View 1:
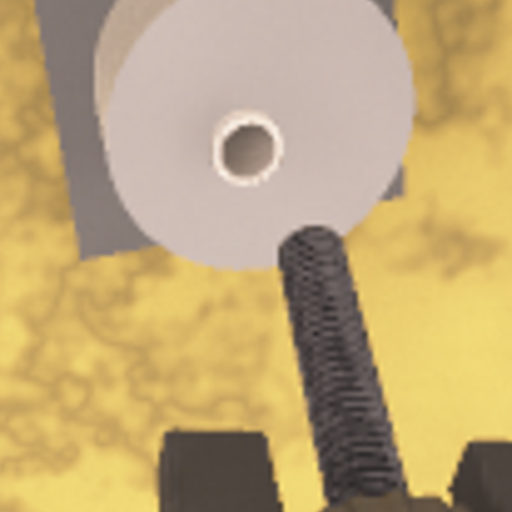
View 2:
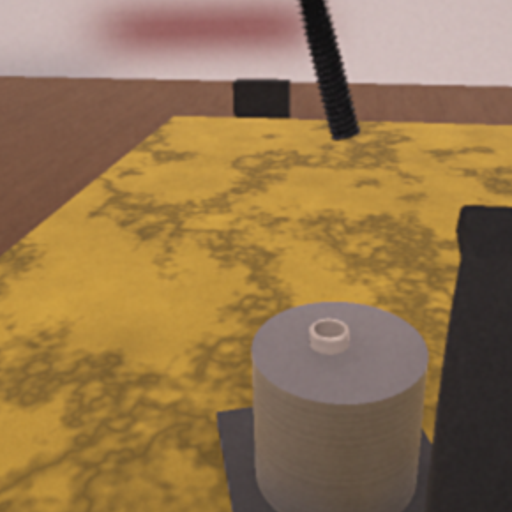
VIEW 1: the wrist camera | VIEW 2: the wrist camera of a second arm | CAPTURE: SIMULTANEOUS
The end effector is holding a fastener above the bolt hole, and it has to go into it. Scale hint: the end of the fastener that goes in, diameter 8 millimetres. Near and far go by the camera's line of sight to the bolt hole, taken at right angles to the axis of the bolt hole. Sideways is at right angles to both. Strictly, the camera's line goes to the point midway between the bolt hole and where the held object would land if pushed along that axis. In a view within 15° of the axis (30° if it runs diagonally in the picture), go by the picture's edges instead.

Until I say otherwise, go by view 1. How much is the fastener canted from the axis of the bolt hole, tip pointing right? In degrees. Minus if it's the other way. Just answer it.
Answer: 10
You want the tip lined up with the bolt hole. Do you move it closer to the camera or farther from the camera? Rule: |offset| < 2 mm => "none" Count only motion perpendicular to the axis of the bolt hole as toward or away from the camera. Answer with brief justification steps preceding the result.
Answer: View 1: tip at (309, 251), bolt hole at (248, 151)
View 2: tip at (345, 135), bolt hole at (329, 328)
Let g be the gap along the axis, d the offset away from view 1's camera, and s the offset to the right in view 1
s ≈ 0.4 mm
In view 1 it looks 14.2 mm out along the axis: 0.31 g + 0.95 d = 14.2
In view 2 it looks 48.1 mm out along the axis: 0.84 g - 0.34 d - 0.42 s = 48.1
Solving: g = 56.1 mm, d = -3.4 mm
=> Farther
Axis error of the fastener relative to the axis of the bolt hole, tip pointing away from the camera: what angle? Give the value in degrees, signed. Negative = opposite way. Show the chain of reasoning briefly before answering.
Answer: Tip at (309, 251)
30 mm back along its center line: (348, 419)
If it were straight, that would be at (370, 354)
The difference has a component of 53.2 px farther from the camera
At about 8.64 px/mm, that's 53.2 / 8.64 = 6.2 mm
Its tail end leans asin(6.2 / 30) = 12° that way, so its tip points closer to the camera
=> -12
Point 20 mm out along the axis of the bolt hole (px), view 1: (269, 187)
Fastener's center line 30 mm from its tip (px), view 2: (315, 16)
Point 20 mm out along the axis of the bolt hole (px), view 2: (330, 266)
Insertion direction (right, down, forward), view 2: [0.01, 0.92, 0.39]
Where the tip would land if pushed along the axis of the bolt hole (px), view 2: (340, 325)
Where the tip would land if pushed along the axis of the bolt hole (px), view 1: (239, 132)
